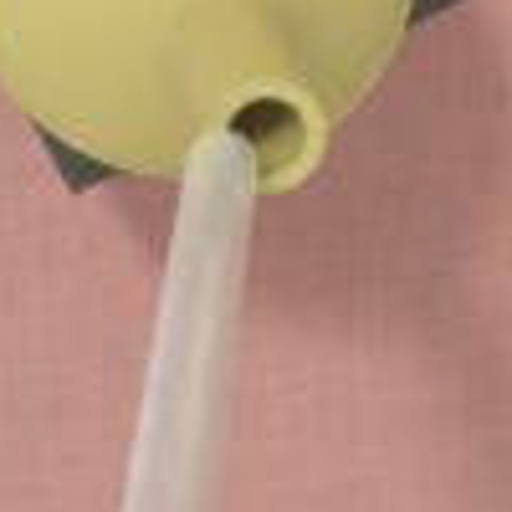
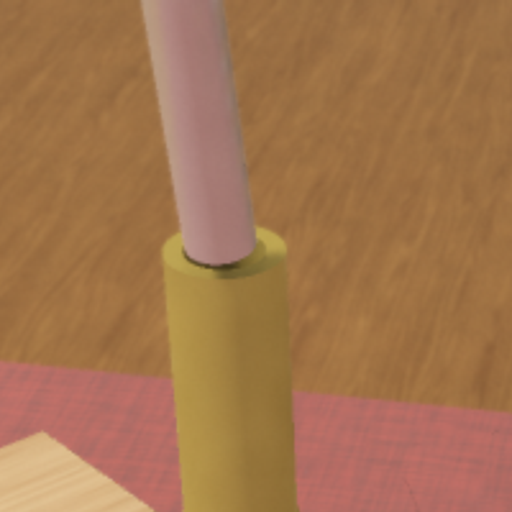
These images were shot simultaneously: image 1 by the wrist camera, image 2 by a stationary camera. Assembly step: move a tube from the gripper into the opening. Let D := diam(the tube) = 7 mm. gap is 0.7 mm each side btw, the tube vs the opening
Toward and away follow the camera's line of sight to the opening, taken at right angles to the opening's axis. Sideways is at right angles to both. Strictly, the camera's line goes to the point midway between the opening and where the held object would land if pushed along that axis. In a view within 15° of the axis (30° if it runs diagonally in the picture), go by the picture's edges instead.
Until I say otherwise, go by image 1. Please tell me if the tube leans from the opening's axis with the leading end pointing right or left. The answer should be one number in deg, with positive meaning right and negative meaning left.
+9
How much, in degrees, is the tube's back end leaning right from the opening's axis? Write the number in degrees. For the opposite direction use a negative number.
-9
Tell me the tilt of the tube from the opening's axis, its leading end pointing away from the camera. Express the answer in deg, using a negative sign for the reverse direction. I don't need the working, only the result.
+4
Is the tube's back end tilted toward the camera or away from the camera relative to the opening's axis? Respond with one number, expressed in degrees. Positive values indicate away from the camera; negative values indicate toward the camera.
-4
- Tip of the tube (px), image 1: (222, 164)
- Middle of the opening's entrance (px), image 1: (265, 136)
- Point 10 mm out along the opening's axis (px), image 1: (279, 171)
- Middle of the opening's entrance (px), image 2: (224, 250)
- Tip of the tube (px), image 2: (220, 242)
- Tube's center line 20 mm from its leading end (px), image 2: (191, 58)
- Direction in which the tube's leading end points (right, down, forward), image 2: [0.00, 0.68, 0.73]
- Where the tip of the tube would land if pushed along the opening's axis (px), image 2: (222, 273)
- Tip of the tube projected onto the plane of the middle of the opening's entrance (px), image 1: (217, 152)
